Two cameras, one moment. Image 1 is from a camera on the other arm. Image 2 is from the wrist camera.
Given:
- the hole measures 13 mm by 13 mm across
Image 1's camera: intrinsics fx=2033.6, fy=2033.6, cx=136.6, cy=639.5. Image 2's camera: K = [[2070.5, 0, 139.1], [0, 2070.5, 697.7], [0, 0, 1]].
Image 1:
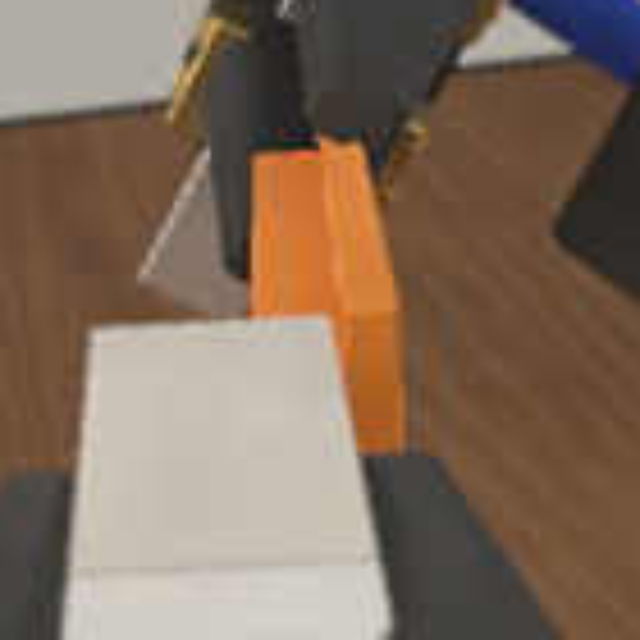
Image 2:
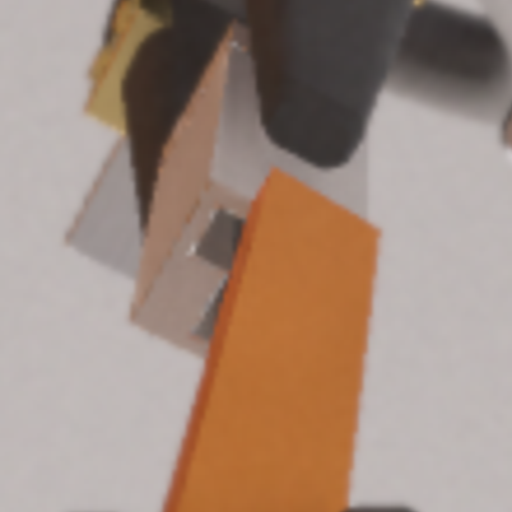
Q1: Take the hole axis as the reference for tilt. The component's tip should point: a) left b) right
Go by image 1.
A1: b
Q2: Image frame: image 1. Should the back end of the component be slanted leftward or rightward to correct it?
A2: It should be slanted leftward.
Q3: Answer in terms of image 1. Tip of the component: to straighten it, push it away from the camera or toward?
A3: Away
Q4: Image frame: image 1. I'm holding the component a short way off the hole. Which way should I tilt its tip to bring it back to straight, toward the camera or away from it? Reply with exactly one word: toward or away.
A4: away
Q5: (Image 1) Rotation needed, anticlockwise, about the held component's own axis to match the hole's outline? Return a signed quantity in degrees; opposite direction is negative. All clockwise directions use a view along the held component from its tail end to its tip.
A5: +1
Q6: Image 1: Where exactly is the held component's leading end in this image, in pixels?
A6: (326, 384)
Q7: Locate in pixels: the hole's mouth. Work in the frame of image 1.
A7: (215, 429)
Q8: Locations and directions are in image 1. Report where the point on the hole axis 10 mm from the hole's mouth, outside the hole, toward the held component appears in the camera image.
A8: (213, 380)
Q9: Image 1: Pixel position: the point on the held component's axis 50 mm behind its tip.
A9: (311, 234)
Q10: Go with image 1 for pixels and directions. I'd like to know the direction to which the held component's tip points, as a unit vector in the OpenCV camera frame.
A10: [-0.06, 0.41, -0.91]
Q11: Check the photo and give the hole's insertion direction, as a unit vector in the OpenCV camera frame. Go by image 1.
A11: [-0.01, 0.48, -0.88]
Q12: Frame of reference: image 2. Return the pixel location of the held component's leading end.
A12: (295, 248)
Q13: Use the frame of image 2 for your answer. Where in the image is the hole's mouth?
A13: (245, 294)
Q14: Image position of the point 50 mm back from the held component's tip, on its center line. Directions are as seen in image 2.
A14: (245, 475)
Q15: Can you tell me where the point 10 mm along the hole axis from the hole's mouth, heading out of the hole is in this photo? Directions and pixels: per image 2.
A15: (241, 338)
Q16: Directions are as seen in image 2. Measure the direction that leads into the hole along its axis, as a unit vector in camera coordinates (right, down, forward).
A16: [0.08, -0.58, 0.81]
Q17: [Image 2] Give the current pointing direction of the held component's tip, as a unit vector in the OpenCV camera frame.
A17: [0.14, -0.52, 0.84]
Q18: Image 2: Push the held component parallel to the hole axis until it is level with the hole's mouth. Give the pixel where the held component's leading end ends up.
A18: (297, 224)
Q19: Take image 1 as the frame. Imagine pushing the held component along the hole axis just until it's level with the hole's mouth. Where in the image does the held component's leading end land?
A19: (331, 413)
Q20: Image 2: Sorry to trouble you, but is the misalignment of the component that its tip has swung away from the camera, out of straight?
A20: Yes
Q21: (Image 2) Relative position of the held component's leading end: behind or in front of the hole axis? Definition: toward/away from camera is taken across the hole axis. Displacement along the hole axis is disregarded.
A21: in front
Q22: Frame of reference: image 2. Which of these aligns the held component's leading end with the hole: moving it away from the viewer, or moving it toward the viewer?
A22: away
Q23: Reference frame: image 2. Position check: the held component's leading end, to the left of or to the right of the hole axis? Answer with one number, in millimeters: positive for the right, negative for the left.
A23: +4
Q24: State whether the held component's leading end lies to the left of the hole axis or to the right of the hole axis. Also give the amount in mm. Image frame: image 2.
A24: right, 4 mm
